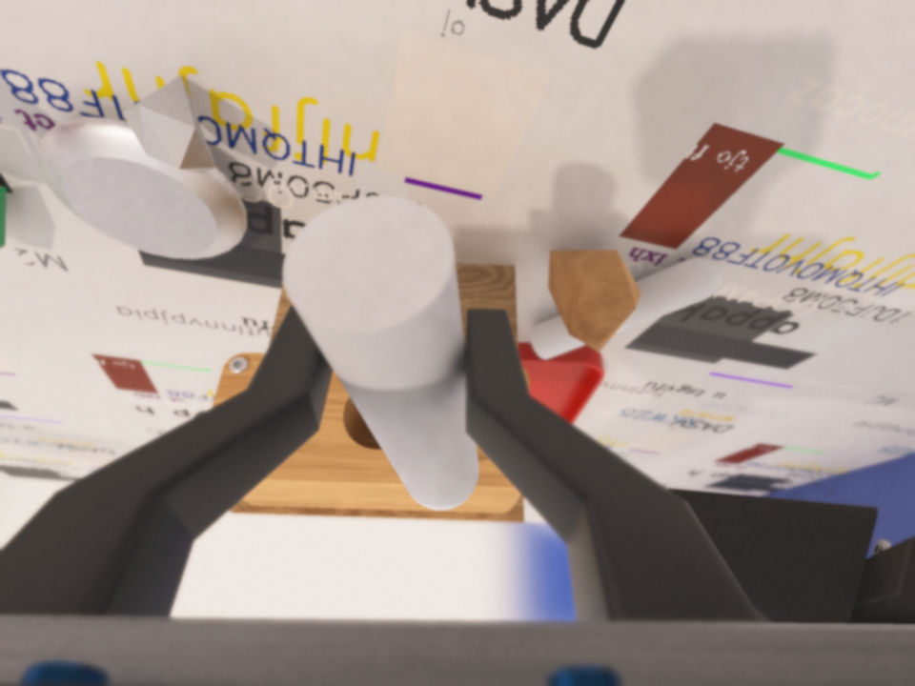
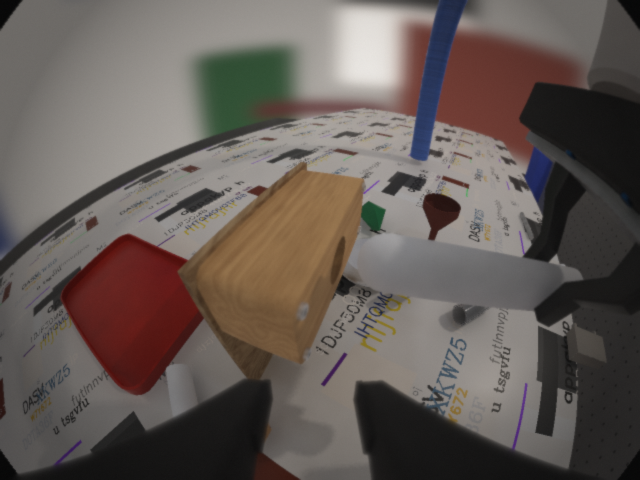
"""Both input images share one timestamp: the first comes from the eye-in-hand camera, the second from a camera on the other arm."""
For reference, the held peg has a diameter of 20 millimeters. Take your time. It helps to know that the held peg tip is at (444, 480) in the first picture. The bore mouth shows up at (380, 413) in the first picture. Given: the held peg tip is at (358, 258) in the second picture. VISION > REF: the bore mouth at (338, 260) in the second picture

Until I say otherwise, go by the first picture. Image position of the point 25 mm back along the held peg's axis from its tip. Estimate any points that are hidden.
(434, 452)
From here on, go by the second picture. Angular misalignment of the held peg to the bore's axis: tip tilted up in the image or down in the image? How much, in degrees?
3.3 degrees down
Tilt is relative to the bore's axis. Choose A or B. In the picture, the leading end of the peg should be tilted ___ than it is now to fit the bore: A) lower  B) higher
B
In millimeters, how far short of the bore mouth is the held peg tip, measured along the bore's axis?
12 mm
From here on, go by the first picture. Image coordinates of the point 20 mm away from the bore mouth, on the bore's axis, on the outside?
(373, 388)
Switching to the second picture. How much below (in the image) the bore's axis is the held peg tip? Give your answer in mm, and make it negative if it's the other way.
-3
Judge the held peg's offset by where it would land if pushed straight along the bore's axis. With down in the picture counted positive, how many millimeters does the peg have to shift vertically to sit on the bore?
3 mm
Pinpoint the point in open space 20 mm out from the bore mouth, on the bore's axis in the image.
(379, 270)
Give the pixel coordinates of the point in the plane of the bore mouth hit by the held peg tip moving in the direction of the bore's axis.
(323, 250)
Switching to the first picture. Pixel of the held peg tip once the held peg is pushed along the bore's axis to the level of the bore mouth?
(444, 490)
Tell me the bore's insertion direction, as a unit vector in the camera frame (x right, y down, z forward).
[-0.03, 0.49, 0.87]
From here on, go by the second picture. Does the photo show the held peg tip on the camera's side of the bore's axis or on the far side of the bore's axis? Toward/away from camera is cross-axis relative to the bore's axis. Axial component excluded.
Camera's side
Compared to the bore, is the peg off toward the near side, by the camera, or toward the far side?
Toward the near side, 32 mm.
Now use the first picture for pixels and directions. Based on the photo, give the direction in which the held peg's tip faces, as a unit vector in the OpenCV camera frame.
[0.07, 0.50, 0.87]
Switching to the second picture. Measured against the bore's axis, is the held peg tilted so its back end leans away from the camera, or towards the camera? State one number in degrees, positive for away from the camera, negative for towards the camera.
4.3
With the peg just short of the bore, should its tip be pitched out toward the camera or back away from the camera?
Back away from the camera
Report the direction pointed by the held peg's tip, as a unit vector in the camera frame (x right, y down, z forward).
[-0.97, -0.16, 0.20]
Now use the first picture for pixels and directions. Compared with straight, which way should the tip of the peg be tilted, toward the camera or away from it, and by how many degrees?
Away from the camera, 1.8°
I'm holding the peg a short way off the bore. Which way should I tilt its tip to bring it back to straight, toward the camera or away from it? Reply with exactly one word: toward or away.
away
